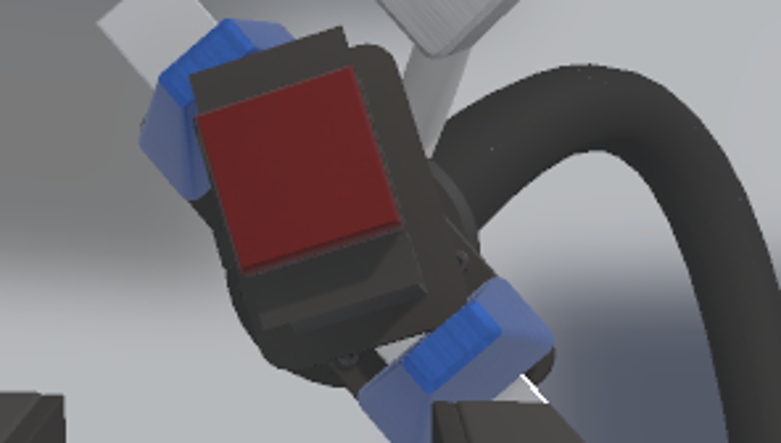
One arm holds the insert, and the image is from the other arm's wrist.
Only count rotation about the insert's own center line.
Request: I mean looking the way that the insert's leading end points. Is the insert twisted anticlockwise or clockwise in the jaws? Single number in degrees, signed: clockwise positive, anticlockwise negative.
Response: -24
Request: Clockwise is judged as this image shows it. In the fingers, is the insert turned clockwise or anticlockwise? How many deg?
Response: Clockwise, 24°
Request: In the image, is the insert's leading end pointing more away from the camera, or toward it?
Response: Toward
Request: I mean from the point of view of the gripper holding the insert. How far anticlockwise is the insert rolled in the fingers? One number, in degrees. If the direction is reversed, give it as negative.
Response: 24
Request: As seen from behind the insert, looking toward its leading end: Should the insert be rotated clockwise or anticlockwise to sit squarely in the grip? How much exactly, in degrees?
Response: Clockwise, 24°
